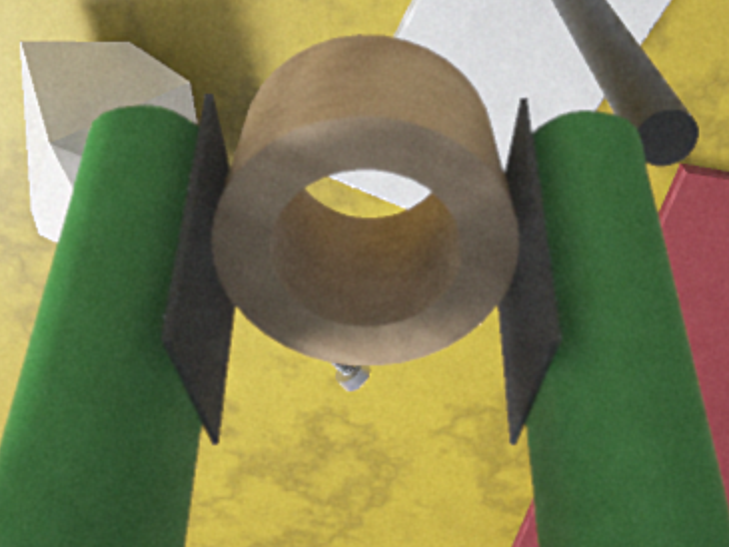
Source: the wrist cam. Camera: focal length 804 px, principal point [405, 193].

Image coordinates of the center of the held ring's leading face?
[369, 152]
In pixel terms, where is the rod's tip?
[666, 138]
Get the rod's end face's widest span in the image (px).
68 px
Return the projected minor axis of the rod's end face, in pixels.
54 px
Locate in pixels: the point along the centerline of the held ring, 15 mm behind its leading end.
[366, 243]
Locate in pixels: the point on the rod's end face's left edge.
[634, 148]
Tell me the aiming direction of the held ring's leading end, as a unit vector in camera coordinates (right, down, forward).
[-0.02, -0.53, 0.85]
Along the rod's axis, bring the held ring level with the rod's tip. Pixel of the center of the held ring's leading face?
[369, 140]
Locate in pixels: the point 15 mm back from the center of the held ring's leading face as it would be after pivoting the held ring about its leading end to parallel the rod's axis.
[366, 243]
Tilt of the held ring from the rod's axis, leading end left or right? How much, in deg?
0°
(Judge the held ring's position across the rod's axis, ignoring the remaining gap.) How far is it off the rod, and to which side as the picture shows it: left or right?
28 mm to the left
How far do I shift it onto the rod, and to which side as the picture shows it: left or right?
28 mm to the right
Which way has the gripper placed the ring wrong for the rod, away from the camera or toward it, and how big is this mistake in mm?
Toward the camera, 10 mm.
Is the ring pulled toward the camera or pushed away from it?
pulled
